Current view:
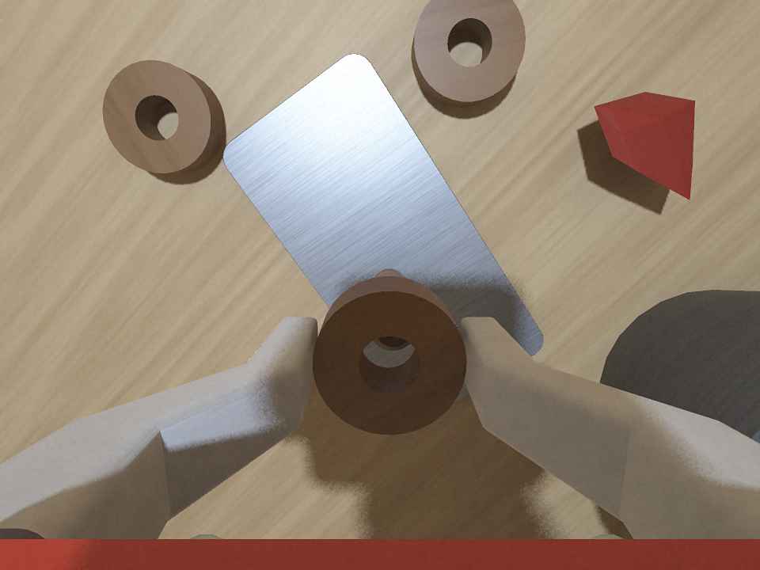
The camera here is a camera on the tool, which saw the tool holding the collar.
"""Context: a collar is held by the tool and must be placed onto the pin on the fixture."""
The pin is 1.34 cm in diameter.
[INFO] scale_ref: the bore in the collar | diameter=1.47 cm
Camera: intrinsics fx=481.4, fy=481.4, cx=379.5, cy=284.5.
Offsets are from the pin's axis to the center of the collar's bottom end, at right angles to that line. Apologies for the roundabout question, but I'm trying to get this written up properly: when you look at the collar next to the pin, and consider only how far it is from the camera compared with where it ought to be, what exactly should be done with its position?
Move it closer to the camera
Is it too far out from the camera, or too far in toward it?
Too far out from the camera, 1.1 mm.
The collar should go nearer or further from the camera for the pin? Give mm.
Nearer, 1.1 mm.
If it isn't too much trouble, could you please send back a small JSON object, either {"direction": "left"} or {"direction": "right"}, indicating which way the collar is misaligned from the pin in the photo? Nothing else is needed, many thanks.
{"direction": "left"}
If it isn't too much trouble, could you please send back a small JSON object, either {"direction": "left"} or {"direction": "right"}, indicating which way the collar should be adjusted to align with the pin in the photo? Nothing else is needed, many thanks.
{"direction": "right"}
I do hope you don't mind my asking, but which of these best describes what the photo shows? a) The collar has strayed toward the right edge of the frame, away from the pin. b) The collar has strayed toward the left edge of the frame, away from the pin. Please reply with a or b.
b
